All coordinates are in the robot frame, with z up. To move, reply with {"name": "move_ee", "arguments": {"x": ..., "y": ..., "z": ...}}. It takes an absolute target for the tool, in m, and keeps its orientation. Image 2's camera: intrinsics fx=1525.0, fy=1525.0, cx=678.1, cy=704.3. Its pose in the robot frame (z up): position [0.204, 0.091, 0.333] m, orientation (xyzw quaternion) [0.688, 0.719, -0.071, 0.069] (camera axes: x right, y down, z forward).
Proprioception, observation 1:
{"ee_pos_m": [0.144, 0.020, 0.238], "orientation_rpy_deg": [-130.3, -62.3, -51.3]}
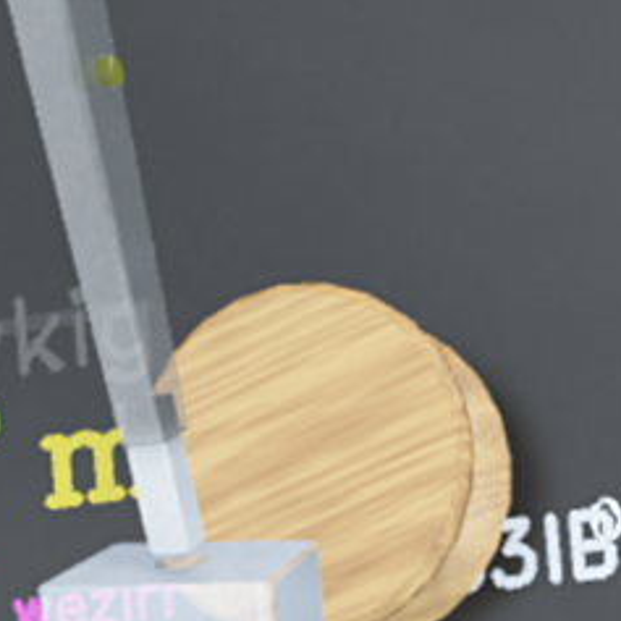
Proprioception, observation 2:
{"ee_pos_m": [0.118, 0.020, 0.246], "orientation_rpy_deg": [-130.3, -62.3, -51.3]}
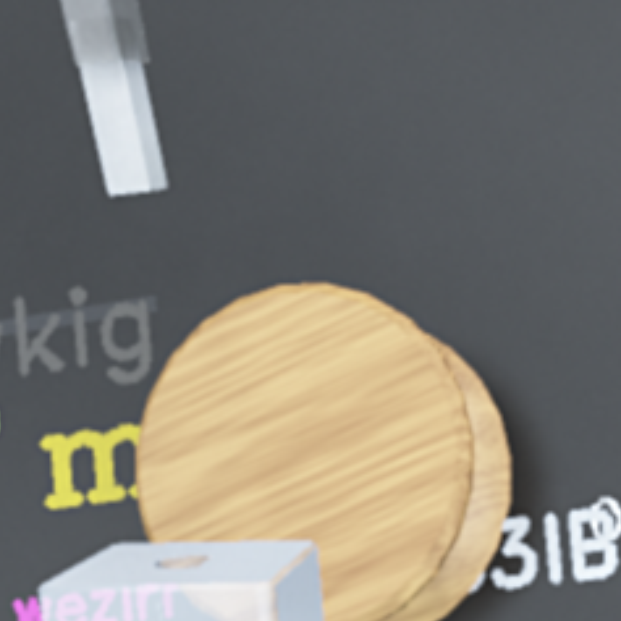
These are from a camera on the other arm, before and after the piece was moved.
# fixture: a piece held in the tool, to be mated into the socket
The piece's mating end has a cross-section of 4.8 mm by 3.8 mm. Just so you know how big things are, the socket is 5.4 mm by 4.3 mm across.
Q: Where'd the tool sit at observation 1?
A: [0.144, 0.020, 0.238]
